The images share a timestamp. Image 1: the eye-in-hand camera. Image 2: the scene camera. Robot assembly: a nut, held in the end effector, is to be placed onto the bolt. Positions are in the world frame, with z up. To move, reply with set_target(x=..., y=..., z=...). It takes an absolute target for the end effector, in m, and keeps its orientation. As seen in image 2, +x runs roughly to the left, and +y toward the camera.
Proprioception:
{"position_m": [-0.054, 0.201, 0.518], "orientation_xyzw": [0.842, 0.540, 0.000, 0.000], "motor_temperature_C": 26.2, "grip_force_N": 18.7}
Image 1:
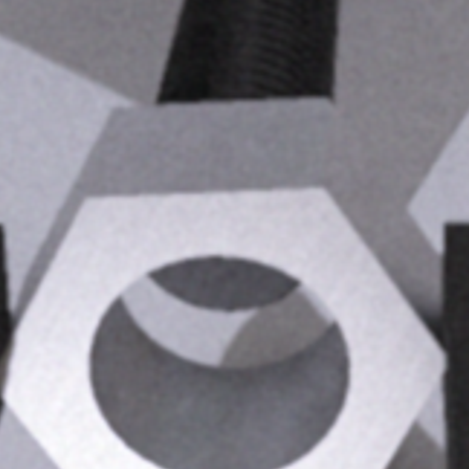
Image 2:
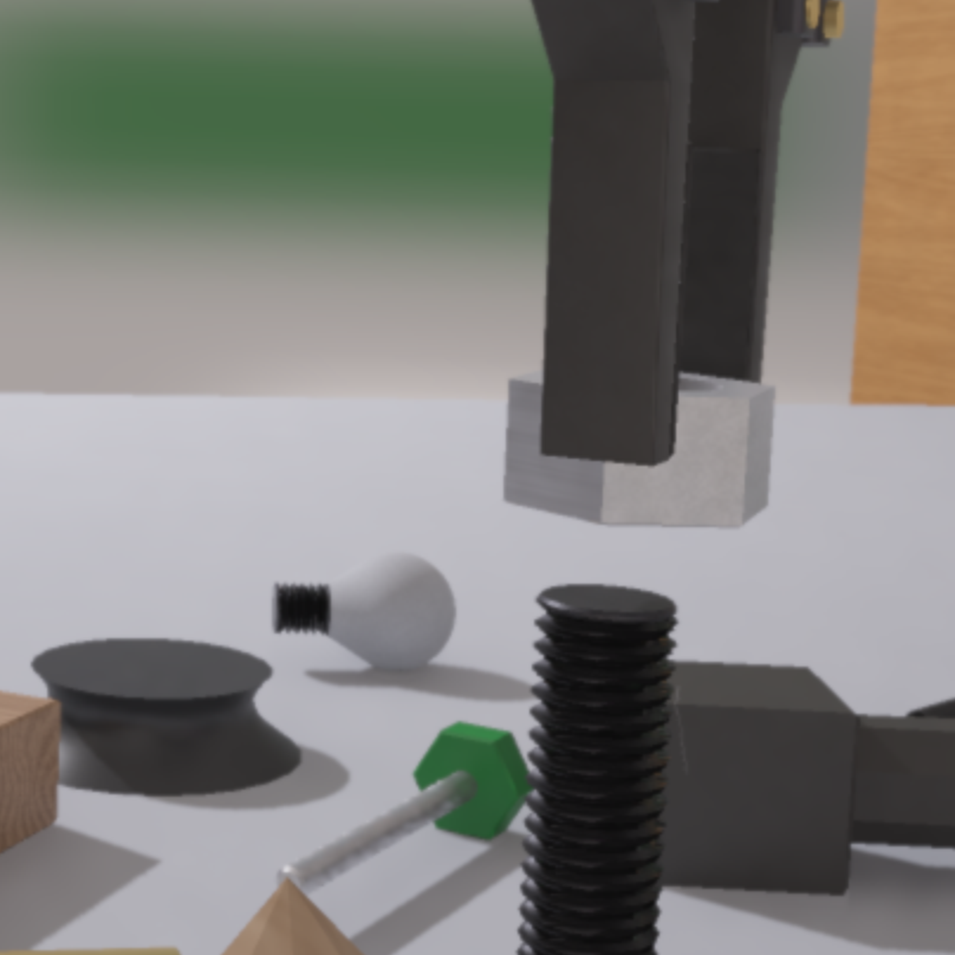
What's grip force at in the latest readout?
18.7 N
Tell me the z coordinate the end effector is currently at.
0.518 m
